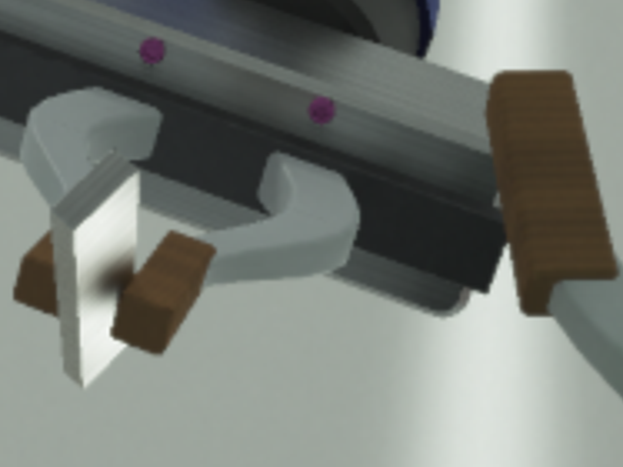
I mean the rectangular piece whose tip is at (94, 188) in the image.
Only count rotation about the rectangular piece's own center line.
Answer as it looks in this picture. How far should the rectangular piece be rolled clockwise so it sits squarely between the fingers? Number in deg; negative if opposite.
-21
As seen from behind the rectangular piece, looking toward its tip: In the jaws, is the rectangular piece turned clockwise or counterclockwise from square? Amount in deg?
counterclockwise, 21°
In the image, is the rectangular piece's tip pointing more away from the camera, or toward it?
toward
